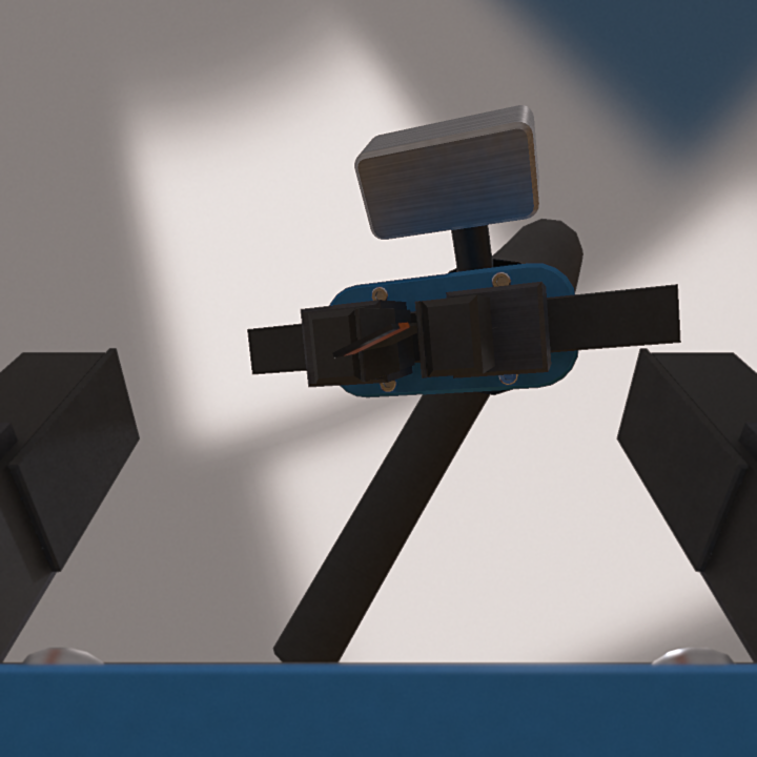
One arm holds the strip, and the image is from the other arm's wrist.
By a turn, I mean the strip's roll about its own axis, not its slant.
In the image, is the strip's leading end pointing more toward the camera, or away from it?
toward
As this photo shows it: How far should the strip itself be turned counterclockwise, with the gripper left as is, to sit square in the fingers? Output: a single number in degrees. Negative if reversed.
-20
